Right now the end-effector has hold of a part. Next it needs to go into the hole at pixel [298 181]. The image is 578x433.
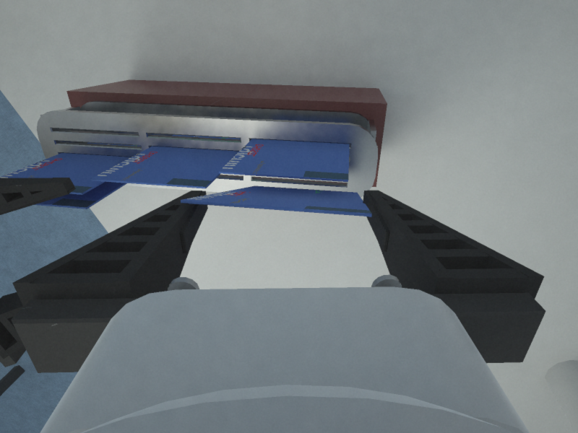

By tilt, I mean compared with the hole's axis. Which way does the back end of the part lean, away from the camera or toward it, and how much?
Toward the camera, 19 degrees.
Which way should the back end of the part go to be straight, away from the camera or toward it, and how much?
Away from the camera, 19 degrees.
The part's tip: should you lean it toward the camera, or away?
toward
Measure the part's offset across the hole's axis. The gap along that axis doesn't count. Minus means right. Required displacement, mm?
4.8 mm
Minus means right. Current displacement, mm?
-4.8 mm
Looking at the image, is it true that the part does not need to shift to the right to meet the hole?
Yes
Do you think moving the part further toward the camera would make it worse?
Yes
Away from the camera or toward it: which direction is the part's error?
Toward the camera.
